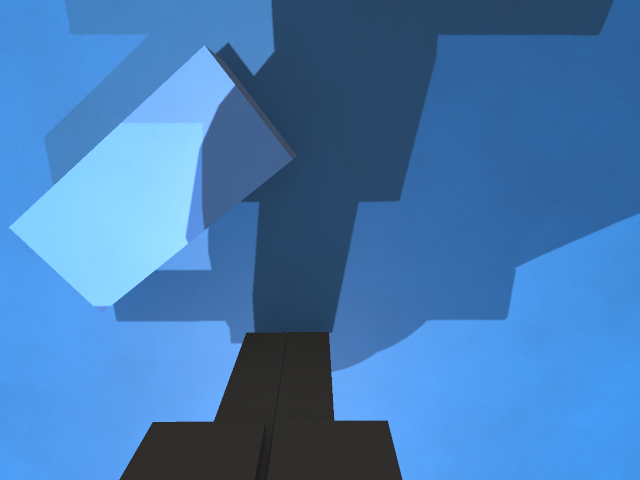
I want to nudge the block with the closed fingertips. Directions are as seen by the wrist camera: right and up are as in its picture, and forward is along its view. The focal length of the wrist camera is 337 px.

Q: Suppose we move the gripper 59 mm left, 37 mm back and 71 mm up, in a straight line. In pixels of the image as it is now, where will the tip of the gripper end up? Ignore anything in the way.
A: (18, 94)

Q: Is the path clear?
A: No
